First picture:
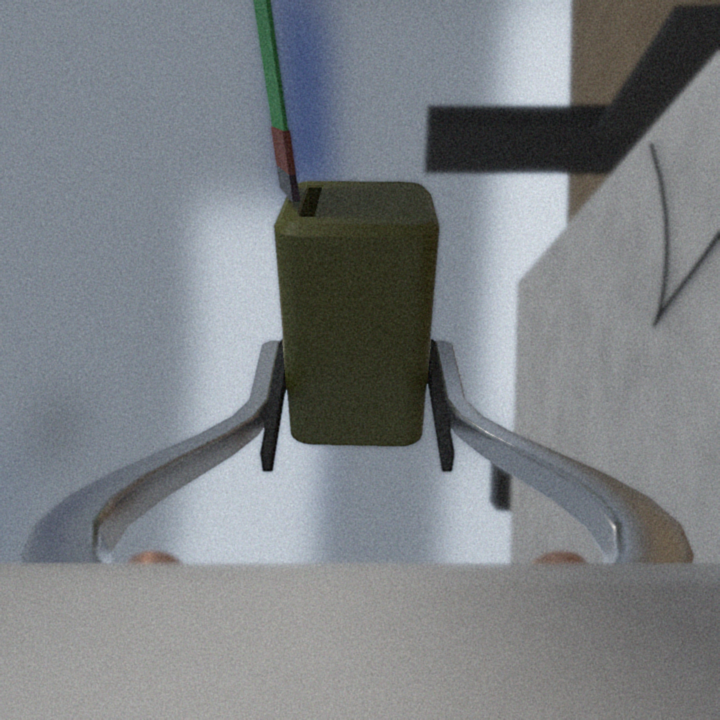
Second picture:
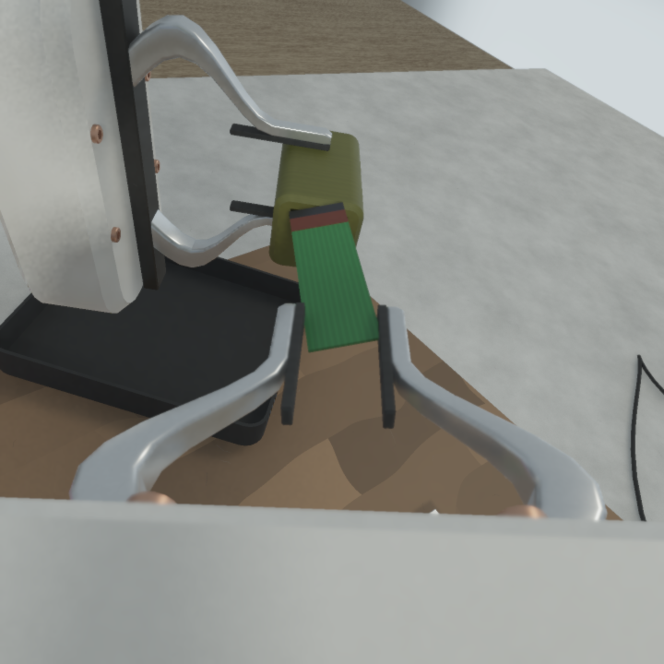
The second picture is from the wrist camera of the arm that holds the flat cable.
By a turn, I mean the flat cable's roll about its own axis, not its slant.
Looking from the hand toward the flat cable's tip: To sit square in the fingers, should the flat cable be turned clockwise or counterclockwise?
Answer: Clockwise
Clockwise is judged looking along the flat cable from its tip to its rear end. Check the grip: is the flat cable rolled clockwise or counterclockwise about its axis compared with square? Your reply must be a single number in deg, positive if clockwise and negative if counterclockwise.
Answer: +7.6
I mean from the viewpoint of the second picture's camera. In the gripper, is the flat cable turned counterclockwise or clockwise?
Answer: Counterclockwise
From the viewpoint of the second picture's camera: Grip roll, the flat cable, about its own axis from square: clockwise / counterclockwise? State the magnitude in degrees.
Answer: Counterclockwise, 7.6°
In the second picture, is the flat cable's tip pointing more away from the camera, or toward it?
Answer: Away
